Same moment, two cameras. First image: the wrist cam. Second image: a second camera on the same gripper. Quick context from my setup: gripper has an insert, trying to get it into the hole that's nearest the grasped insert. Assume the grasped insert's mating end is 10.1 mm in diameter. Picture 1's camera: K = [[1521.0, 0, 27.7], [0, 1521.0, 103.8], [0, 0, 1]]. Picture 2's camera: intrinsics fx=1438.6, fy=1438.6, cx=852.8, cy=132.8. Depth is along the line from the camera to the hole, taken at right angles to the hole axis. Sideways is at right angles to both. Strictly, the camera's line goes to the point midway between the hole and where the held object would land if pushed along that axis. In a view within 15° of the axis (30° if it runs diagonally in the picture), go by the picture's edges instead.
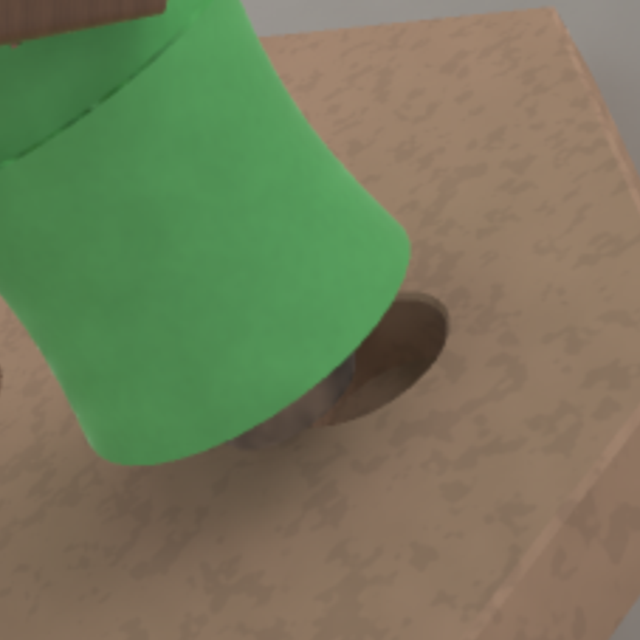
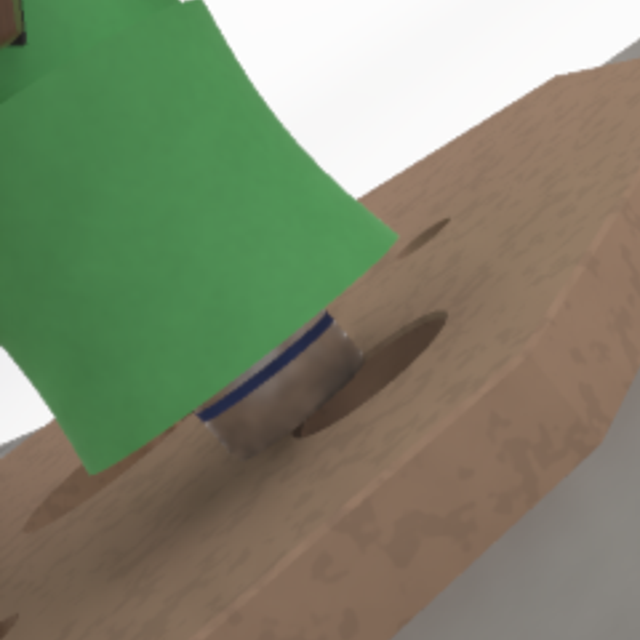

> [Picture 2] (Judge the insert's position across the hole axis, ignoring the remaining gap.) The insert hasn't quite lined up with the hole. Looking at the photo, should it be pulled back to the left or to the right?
It should be pulled back to the right.
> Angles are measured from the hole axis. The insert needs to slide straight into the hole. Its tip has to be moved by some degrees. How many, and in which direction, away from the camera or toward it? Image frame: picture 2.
4 degrees, away from the camera.
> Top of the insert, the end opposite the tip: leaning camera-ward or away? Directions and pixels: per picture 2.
Away
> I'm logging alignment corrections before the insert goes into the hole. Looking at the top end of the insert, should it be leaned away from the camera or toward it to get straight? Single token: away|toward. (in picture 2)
toward
